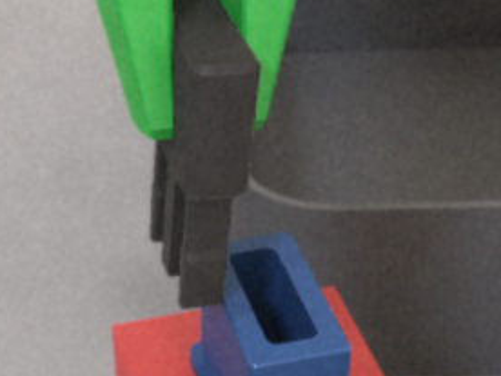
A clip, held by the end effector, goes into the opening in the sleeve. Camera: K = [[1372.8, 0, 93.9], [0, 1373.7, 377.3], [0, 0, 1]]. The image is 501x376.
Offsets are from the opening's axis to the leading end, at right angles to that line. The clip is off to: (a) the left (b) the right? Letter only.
a
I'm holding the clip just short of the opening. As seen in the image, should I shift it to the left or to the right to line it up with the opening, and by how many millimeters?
To the right, 13.4 mm
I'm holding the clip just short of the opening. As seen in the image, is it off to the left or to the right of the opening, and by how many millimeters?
To the left, 13.4 mm
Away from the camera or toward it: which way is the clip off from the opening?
away
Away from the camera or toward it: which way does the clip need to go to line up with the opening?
toward
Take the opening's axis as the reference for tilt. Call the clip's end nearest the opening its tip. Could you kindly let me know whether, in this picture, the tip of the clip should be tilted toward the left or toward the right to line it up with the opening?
The tip should be tilted toward the right.
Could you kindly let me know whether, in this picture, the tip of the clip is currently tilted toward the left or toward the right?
The tip is tilted toward the left.
